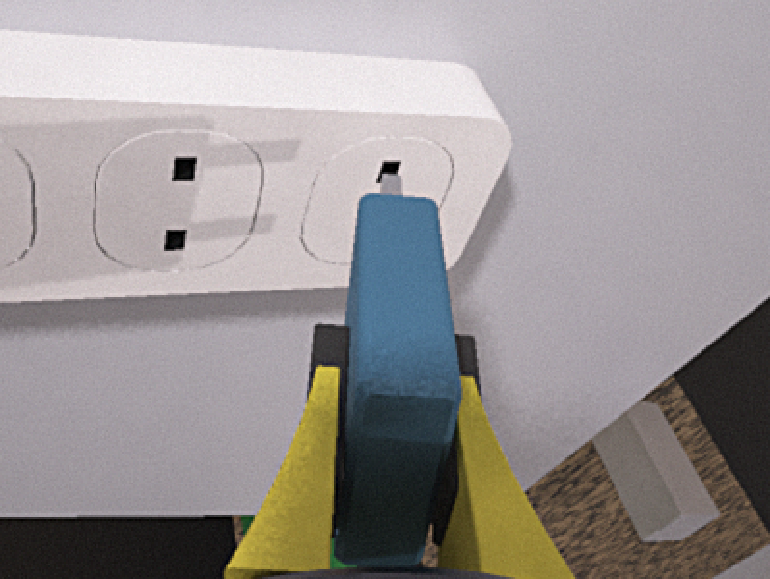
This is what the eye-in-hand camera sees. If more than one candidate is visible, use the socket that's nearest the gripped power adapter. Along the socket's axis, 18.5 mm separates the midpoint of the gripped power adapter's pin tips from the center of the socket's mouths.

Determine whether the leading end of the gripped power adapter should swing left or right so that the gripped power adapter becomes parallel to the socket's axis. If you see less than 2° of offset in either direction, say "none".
left

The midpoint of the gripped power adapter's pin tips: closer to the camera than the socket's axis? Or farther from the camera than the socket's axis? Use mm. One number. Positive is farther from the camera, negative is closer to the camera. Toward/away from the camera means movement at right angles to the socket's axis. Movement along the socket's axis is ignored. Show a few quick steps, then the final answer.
Leading end at (384, 228), socket at (376, 205)
Gap along the axis ≈ 18.5 mm
Pushed straight in, it lands at (362, 170)
Its miss has a component of 37.7 px closer to the camera
Scale that way ≈ 2.85 px/mm
Offset = 37.7 / 2.85 = 13.2 mm
Final answer: -13.2

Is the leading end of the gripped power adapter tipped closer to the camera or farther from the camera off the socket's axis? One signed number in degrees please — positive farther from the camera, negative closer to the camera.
+15

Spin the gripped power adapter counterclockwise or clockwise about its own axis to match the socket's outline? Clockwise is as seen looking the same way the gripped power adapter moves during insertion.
clockwise
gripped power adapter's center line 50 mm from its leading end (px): (390, 409)
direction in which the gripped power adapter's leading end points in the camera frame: [-0.03, -0.57, 0.82]
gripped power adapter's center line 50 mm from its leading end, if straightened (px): (461, 435)
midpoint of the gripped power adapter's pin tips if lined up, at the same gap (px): (398, 262)
